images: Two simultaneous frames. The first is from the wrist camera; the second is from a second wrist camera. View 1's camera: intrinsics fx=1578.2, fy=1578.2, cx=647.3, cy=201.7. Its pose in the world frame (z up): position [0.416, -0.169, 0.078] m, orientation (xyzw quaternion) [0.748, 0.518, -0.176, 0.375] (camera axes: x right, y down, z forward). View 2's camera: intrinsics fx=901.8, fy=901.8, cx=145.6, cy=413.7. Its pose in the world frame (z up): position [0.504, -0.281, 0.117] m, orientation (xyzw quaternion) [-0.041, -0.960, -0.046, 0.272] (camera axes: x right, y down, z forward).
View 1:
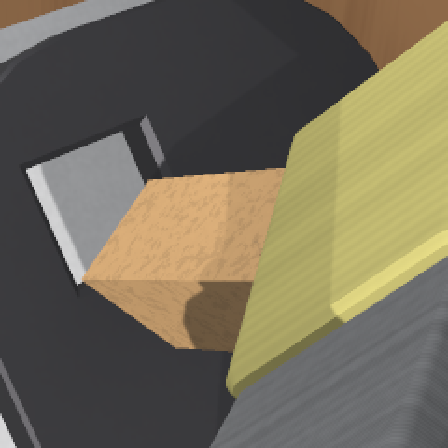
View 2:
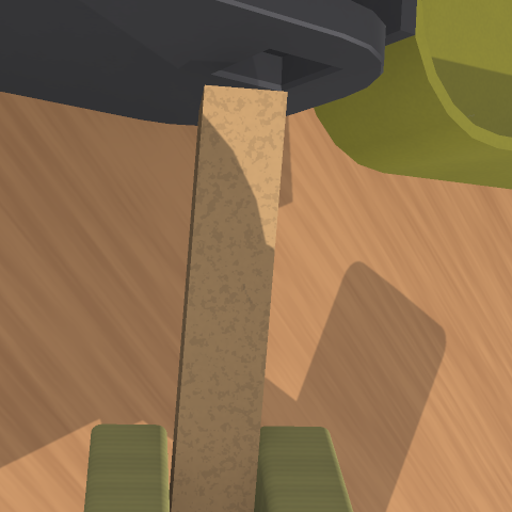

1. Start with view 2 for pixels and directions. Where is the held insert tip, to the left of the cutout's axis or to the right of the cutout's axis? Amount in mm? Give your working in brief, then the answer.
Tip at (241, 101), cutout at (276, 71)
Gap along the axis ≈ 5.6 mm
Pushed straight in, it lands at (242, 62)
Its miss has a component of 33.4 px to the left
Scale that way ≈ 7.0 px/mm
Offset = 33.4 / 7.0 = 4.8 mm
So: 4.8 mm left

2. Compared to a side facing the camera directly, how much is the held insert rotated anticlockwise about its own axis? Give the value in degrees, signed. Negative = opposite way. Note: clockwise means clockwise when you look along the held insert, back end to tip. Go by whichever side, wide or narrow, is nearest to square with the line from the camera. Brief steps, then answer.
Across its tip, its midline runs from (201, 98) to (281, 105)
Square to the camera, that would run from (201, 99) to (281, 103)
So it's rolled about 5° clockwise
So: -5

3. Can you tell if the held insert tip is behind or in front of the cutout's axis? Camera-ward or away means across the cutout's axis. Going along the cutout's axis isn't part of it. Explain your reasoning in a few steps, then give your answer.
View 2: tip at (241, 101), cutout at (276, 71)
View 1: tip at (162, 264), cutout at (113, 205)
Let g be the gap along the axis, d the offset away from view 2's camera, and s the offset to the right in view 2
s ≈ -4.8 mm
In view 2 it looks 4.0 mm out along the axis: 0.95 g + 0.3 d + 0.01 s = 4.0
In view 1 it looks 6.3 mm across the axis (down is positive): -0.77 d - 0.64 s = 6.3
Solving: g = 5.6 mm, d = -4.2 mm
So: in front

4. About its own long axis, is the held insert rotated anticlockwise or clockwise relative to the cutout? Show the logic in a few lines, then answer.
Across its tip, its midline runs from (201, 98) to (281, 105)
Matched to the cutout, that would run from (209, 92) to (272, 111)
So it's rolled about 31° anticlockwise
So: anticlockwise

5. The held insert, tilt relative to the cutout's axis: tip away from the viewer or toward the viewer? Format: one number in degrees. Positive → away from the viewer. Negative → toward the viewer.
+2

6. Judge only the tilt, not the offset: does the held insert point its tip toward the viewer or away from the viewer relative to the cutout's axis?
away

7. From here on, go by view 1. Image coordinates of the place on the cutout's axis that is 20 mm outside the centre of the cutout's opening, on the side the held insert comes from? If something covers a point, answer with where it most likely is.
(213, 185)

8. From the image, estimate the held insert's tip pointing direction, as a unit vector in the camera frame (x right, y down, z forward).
[-0.69, 0.03, 0.72]

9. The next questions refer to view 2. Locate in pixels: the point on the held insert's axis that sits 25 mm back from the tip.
(227, 277)

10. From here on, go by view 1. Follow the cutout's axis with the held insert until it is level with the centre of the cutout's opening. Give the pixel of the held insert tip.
(136, 267)

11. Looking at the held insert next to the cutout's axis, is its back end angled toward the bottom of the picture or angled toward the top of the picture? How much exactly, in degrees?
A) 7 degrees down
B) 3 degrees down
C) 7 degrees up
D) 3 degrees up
B
